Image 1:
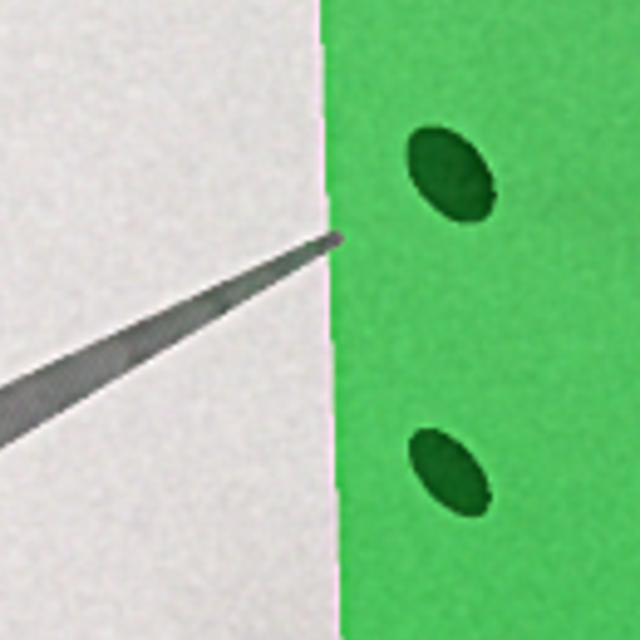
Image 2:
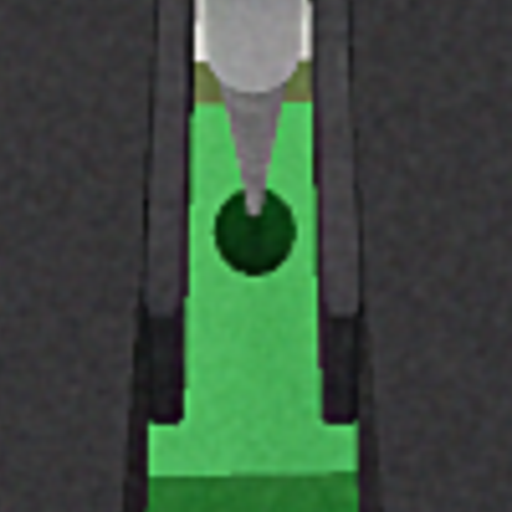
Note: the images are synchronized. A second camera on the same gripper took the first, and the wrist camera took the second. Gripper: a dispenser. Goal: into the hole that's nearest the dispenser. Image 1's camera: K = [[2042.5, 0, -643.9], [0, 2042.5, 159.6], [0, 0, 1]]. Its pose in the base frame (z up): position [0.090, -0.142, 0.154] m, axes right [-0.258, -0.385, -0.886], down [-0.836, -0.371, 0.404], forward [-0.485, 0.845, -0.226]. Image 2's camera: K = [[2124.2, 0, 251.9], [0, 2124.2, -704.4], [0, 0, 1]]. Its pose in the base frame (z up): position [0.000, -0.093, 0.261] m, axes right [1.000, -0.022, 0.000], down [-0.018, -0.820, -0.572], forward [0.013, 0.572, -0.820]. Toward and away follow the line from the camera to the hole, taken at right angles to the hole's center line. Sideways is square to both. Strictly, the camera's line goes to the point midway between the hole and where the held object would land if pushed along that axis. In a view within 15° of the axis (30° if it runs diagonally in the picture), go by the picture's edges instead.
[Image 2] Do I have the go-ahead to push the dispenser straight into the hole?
Yes. It's lined up and straight, so slide it straight in.
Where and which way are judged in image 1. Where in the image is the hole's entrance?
[449, 174]
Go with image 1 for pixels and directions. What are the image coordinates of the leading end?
[338, 236]
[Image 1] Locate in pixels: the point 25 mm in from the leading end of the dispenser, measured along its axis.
[40, 395]
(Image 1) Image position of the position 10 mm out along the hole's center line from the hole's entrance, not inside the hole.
[337, 234]
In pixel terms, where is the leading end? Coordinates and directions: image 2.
[254, 208]
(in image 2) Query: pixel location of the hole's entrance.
[255, 231]
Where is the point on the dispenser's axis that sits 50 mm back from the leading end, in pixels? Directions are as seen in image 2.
[253, 45]
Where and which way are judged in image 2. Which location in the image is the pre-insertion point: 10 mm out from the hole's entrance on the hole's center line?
[255, 206]
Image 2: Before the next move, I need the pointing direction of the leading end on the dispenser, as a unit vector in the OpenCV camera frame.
[0.00, 0.57, 0.82]
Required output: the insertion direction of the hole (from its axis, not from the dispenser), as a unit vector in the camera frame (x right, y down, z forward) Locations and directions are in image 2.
[0.00, 0.57, 0.82]
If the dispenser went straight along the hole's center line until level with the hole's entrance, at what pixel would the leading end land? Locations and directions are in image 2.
[254, 232]
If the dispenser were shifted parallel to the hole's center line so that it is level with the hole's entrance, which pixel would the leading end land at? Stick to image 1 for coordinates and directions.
[451, 176]
